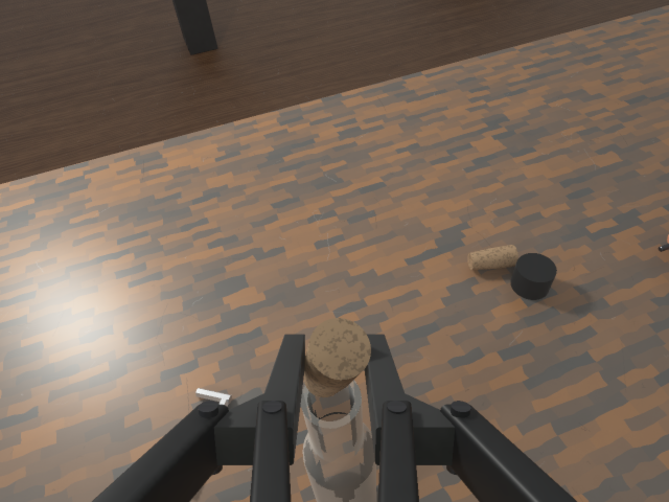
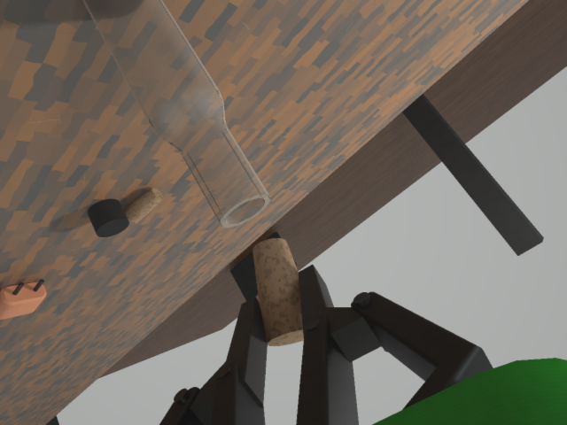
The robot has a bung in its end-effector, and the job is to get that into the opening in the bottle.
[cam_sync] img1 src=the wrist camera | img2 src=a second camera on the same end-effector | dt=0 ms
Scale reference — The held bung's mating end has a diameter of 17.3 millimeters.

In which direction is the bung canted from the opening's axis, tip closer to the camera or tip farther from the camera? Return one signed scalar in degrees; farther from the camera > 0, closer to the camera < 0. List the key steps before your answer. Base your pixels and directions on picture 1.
Tip at [323, 377]
30 mm back along its center line: [336, 354]
If it were straight, that would be at [315, 332]
The difference has a component of 22.9 px closer to the camera
At about 2.84 px/mm, that's 22.9 / 2.84 = 8.1 mm
Its back end leans asin(8.1 / 30) = 16° that way, so its tip points farther from the camera
So: 16

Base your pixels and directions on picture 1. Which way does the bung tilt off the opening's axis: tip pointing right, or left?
Left

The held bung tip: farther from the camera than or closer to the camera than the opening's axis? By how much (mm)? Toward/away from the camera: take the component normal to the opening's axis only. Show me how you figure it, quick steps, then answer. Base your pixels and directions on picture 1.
Picture 1: tip at [323, 377], opening at [330, 398]
Picture 2: tip at [269, 246], opening at [245, 211]
Let g be the gap along the axis, d the offset away from picture 1's camera, and s the offset to the right in picture 1
s ≈ -1.4 mm
In picture 1 it looks 7.4 mm out along the axis: 0.42 g + 0.91 d + 0.01 s = 7.4
In picture 2 it looks 16.9 mm out along the axis: 0.94 g + 0.32 d + 0.13 s = 16.9
Solving: g = 18.3 mm, d = -0.3 mm
So: Closer, 0.3 mm

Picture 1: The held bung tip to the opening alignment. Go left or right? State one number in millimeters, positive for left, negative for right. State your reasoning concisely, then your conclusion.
Tip at [323, 377], opening at [330, 398]
Gap along the axis ≈ 18.3 mm
Pushed straight in, it lands at [327, 400]
Its miss has a component of 3.7 px left
Scale that way ≈ 2.61 px/mm
Offset = 3.7 / 2.61 = 1.4 mm
So: -1.4
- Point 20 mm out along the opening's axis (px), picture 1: [326, 373]
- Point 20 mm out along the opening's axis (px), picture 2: [269, 252]
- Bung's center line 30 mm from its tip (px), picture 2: [288, 319]
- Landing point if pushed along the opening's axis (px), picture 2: [247, 209]

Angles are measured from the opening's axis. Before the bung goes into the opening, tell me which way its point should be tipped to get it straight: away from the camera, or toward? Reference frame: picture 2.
Toward

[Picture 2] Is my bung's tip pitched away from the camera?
Yes.
